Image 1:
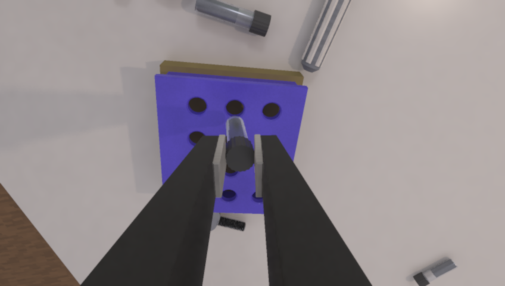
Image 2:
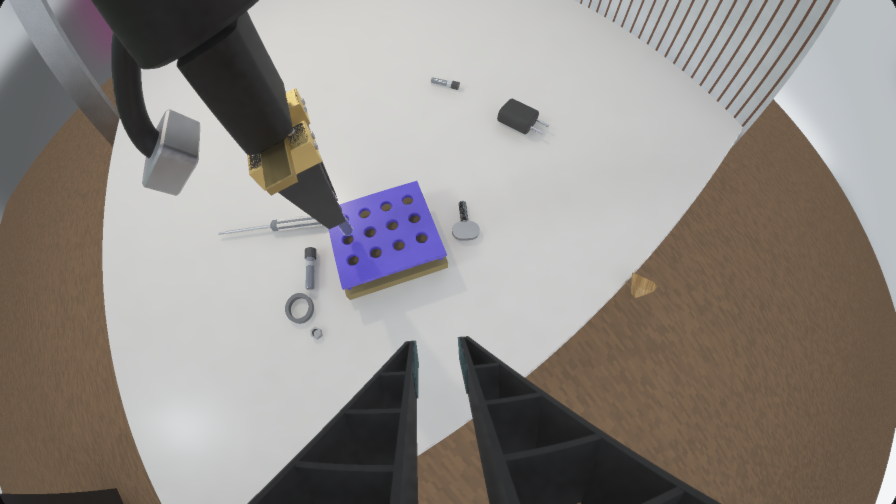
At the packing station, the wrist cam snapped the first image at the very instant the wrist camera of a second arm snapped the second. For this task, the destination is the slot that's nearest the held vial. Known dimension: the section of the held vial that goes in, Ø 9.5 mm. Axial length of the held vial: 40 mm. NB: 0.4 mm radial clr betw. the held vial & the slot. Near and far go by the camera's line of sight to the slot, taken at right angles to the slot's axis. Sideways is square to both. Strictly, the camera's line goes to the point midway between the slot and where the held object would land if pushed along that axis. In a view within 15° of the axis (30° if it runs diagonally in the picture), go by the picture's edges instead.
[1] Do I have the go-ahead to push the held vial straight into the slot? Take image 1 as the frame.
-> Not yet. Tilt the held vial's tail end 3° left and 5° away from the camera, pivoting on its leading end. Move the held vial 3.8 mm towards the camera. Then slide it straight in.
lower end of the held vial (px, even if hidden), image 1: (234, 123)
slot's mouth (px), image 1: (234, 109)
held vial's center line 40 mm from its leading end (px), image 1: (240, 158)
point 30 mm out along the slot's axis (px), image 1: (234, 134)
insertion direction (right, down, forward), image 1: [-0.06, -0.48, 0.87]
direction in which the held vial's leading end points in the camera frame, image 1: [-0.12, -0.40, 0.91]
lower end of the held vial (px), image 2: (348, 231)
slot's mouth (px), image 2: (347, 239)
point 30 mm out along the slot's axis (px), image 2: (338, 222)
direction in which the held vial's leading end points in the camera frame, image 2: [0.07, 0.42, 0.90]
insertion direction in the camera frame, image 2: [-0.03, 0.41, 0.91]
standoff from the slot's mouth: 10.8 mm
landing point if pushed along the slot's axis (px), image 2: (351, 237)
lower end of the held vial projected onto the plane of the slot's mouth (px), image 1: (234, 115)
